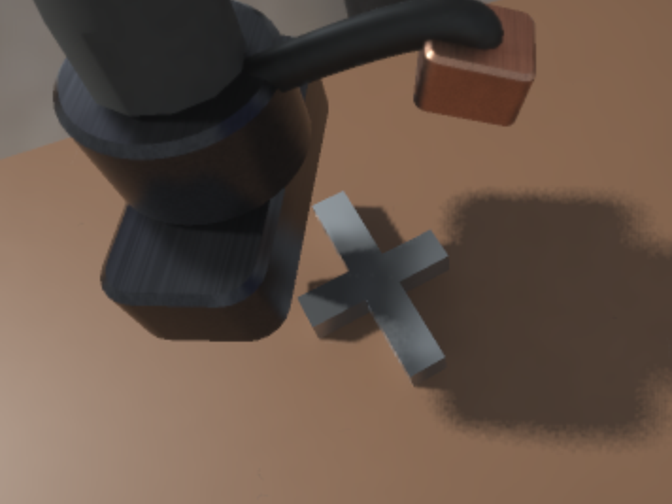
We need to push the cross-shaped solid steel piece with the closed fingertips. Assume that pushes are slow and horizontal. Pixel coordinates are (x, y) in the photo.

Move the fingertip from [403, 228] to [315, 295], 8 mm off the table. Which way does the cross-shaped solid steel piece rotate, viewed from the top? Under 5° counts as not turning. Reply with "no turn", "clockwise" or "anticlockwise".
anticlockwise
